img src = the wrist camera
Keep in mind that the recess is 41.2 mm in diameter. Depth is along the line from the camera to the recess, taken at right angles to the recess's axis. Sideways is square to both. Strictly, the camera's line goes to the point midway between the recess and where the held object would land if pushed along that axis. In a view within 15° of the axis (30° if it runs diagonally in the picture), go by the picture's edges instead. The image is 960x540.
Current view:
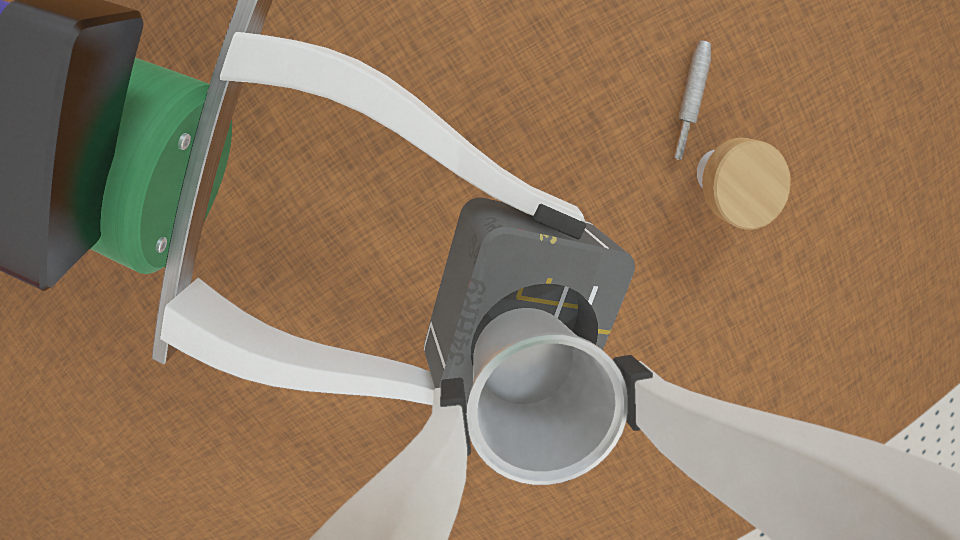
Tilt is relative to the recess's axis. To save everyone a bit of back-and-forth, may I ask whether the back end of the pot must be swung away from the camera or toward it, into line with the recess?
Away
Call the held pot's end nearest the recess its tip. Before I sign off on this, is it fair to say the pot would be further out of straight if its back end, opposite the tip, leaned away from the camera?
No
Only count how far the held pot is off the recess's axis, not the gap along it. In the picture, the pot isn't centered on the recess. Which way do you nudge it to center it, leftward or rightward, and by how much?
Rightward, 5 mm
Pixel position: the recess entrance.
(536, 344)
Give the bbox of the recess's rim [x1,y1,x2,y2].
[471, 283, 598, 398]
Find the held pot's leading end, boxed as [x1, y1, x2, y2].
[473, 308, 575, 405]
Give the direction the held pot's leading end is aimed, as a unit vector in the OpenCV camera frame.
[-0.05, -0.15, 0.99]
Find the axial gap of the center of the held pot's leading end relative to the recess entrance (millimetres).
5 mm
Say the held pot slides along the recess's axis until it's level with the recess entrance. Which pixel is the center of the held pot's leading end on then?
(519, 349)
